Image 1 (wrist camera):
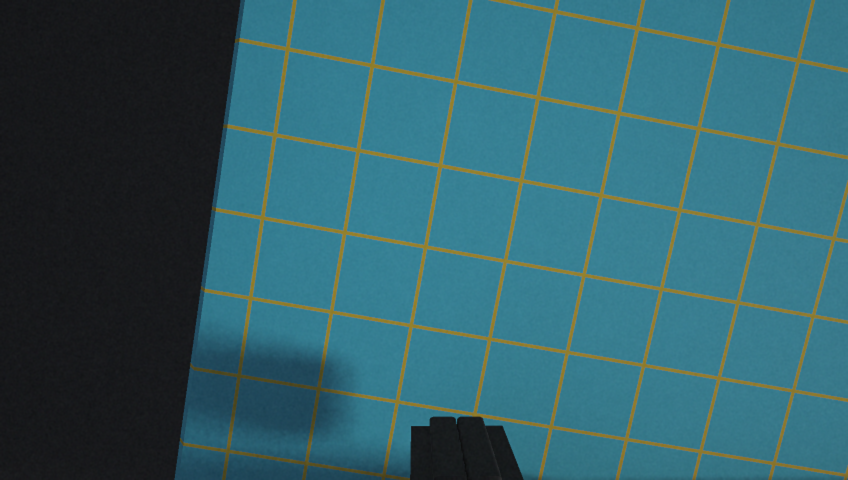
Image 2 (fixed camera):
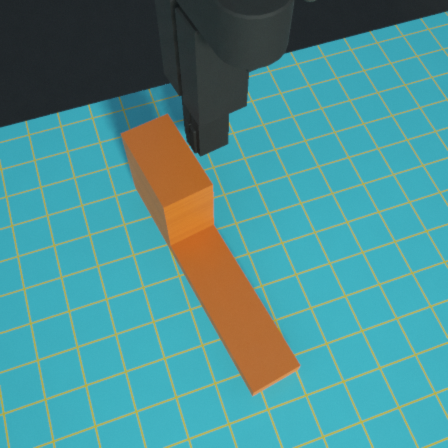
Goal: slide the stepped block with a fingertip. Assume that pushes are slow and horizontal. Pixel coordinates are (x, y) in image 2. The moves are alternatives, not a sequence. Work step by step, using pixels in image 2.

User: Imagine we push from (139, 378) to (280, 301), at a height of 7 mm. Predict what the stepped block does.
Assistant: Center of mass: (185, 215)
Looking along the push, its line passes 68 mm right of the center of mass.
Pushing on the right turns it counterclockwise.
Answer: It slides, and turns counterclockwise by about 30° (seen from above).

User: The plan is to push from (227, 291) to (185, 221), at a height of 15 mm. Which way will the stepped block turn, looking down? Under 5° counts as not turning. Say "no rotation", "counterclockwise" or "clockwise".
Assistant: Center of mass: (185, 215)
The line of the push goes through the center of mass.
That leaves almost no lever to turn it.
Answer: no rotation

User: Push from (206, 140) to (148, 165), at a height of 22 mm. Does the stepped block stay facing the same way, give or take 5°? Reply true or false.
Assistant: Center of mass: (185, 215)
Looking along the push, its line passes 43 mm right of the center of mass.
Pushing on the right turns it counterclockwise.
Answer: false
